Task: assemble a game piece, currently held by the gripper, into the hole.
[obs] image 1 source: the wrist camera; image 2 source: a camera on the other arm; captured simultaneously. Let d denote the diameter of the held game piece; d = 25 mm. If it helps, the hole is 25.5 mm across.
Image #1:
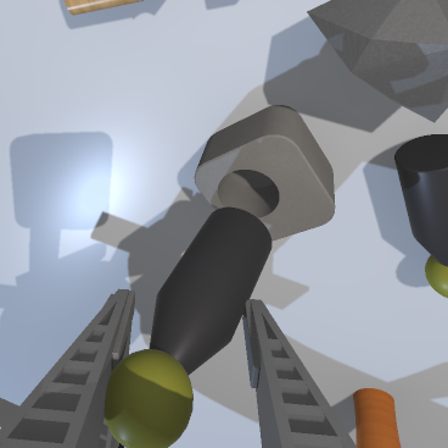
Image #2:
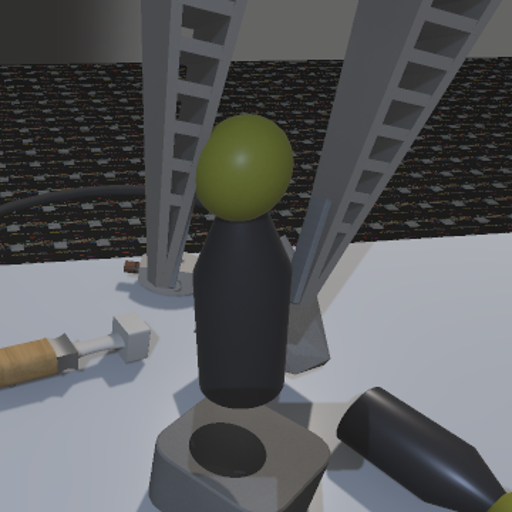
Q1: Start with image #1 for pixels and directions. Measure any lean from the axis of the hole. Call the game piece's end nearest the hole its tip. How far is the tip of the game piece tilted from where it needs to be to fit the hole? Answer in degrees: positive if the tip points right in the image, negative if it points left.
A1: +12°

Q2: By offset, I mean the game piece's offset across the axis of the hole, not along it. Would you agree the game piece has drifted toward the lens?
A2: Yes

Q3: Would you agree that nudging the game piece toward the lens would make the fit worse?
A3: Yes

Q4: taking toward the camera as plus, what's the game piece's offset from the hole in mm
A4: +2.5 mm
